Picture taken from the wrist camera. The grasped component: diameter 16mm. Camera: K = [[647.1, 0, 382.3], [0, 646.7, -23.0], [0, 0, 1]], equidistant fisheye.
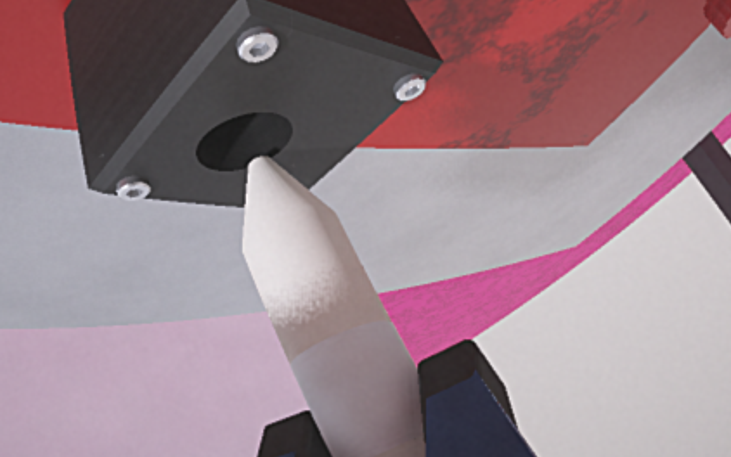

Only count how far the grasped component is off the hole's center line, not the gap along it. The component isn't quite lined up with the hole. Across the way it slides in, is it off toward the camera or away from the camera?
away
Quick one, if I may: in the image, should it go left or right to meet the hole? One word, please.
left
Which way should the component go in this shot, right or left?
It should go left.
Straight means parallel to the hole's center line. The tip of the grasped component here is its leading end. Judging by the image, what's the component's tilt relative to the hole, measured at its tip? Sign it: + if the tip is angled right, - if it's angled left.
-2°
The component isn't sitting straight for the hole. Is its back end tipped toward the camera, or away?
Toward
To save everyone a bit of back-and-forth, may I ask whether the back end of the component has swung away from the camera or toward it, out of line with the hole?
Toward
